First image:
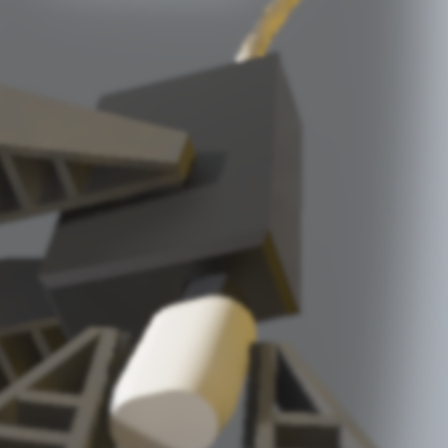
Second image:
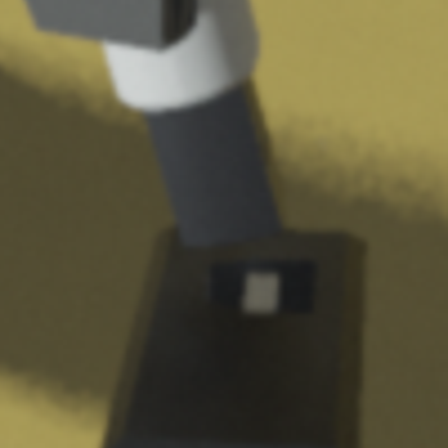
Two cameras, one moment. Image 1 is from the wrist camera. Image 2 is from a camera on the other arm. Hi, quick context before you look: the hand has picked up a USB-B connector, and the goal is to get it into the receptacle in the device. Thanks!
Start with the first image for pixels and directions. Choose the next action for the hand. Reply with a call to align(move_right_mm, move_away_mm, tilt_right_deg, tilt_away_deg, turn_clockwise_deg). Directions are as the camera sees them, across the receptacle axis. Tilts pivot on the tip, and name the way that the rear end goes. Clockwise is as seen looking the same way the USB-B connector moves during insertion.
align(-0.9, 2.6, 6, 14, 3)
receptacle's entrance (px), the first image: (211, 298)
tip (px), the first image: (217, 301)
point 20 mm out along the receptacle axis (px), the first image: (200, 386)
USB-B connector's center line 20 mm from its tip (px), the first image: (192, 358)
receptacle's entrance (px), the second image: (260, 284)
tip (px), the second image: (235, 222)
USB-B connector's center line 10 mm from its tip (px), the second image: (199, 96)
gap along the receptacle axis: 4.0 mm
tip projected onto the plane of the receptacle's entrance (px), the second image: (234, 272)
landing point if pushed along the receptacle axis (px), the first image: (218, 284)
